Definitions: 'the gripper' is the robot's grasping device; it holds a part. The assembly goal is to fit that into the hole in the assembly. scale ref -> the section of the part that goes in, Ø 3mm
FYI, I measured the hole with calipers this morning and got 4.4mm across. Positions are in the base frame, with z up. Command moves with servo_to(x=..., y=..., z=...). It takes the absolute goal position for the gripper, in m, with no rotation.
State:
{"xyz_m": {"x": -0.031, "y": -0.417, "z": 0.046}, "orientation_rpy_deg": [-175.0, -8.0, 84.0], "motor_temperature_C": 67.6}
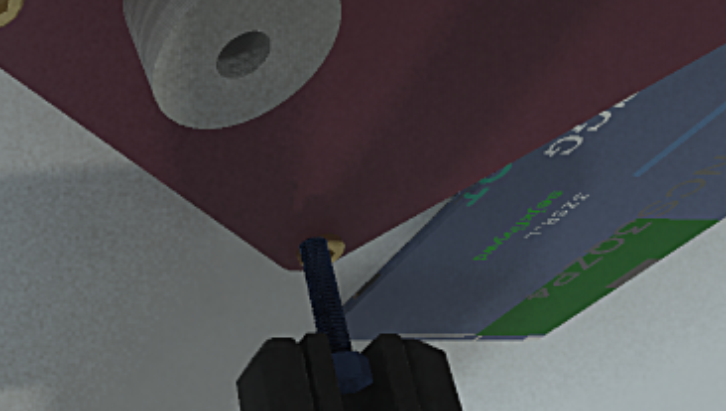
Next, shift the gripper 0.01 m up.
servo_to(x=-0.031, y=-0.417, z=0.056)
